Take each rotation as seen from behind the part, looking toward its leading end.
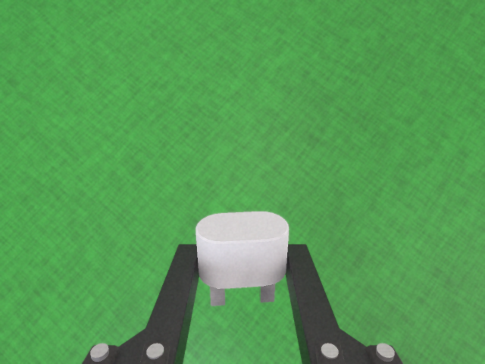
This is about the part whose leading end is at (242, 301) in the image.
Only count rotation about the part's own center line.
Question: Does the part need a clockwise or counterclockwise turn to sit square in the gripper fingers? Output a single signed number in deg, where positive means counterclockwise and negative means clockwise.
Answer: -6
